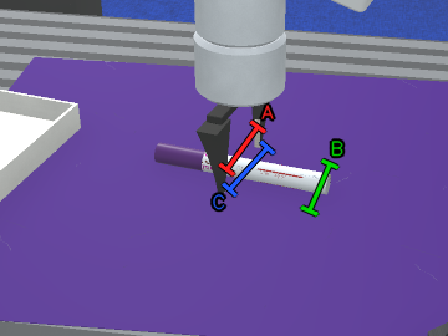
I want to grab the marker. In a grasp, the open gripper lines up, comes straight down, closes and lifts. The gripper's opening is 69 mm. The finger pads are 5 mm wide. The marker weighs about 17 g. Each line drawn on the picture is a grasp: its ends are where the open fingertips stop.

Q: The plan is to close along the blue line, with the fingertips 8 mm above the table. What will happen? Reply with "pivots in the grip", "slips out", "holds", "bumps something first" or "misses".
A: holds
